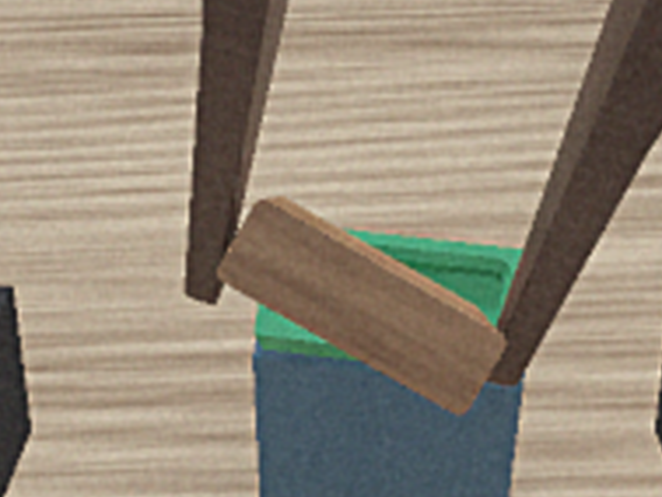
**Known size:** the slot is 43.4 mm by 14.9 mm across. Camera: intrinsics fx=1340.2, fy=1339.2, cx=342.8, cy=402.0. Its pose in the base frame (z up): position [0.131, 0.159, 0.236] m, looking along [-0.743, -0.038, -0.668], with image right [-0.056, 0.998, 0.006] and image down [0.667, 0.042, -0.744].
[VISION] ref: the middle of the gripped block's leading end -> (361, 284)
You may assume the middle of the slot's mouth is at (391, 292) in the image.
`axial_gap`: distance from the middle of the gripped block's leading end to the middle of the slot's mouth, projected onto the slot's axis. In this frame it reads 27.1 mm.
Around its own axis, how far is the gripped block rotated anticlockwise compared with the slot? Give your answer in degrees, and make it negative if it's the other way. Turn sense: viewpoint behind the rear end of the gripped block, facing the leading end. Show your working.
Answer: Across its leading end, its midline runs from (258, 225) to (463, 342)
Matched to the slot, that would run from (244, 269) to (478, 299)
So it's rolled about 22° clockwise
Final answer: -22
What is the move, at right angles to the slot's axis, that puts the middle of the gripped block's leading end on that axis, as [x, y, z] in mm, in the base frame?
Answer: [-5.0, 3.2, 4.1]
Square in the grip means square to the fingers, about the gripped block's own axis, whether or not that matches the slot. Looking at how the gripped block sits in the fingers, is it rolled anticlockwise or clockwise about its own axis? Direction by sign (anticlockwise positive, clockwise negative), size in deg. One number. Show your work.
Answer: Across its leading end, its midline runs from (258, 225) to (463, 342)
Square in the fingers, that would run from (247, 252) to (474, 316)
So it's rolled about 14° clockwise
Final answer: -14
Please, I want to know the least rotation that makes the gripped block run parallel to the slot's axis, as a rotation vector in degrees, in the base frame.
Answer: [4, -21, -5]
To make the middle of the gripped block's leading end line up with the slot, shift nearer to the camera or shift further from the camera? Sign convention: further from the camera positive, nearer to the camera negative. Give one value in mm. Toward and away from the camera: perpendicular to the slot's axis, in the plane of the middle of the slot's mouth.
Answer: 5.2
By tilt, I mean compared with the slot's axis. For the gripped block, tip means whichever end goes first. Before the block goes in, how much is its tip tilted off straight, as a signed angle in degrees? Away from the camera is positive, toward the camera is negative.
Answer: +21°
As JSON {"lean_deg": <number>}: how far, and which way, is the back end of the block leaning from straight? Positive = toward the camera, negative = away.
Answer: {"lean_deg": 21}
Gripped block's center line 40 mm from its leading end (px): (361, 305)
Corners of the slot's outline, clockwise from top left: (289, 244), (504, 268), (495, 340), (278, 315)
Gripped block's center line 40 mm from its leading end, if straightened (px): (337, 208)
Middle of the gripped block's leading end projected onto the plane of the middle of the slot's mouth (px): (373, 323)
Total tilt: 21 degrees
